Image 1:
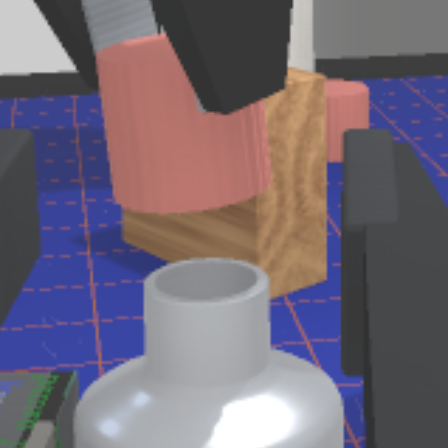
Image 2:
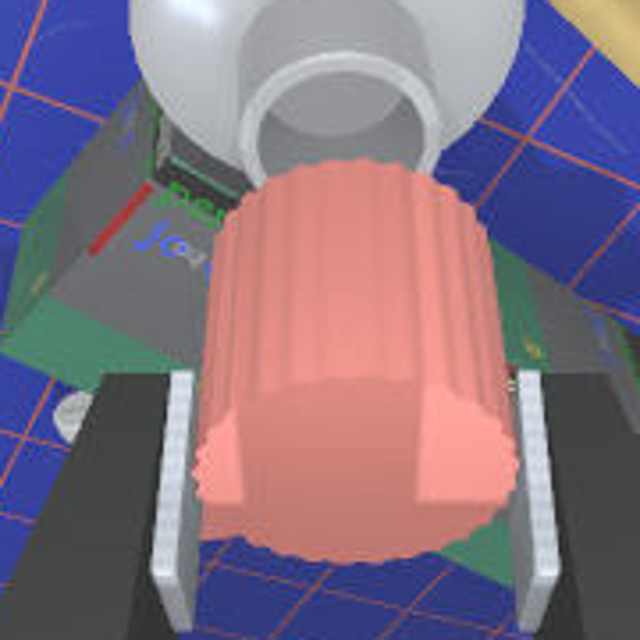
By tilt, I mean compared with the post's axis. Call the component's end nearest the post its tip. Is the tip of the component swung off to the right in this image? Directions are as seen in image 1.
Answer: Yes.

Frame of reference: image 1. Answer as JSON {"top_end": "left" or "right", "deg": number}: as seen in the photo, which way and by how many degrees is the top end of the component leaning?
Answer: {"top_end": "left", "deg": 5}

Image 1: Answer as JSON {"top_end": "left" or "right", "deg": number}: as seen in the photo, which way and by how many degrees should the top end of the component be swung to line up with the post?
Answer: {"top_end": "right", "deg": 5}

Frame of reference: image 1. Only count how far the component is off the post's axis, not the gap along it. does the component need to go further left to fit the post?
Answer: no

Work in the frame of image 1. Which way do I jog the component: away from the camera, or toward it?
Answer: away

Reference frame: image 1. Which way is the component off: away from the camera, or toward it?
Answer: toward
